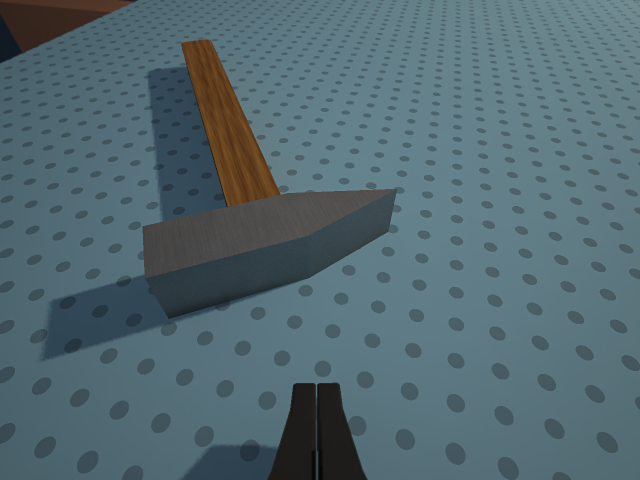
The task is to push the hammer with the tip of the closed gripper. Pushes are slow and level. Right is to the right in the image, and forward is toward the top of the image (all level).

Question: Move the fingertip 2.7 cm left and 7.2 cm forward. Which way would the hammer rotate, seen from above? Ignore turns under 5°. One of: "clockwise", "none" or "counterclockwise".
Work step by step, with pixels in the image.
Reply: The push goes from (316, 408) to (259, 244).
In the image, it goes mostly up.
The center of mass is at (253, 222).
The push's line passes through the center of mass.
Pushing up, through the center of mass, slides it with almost no turn.
Answer: none
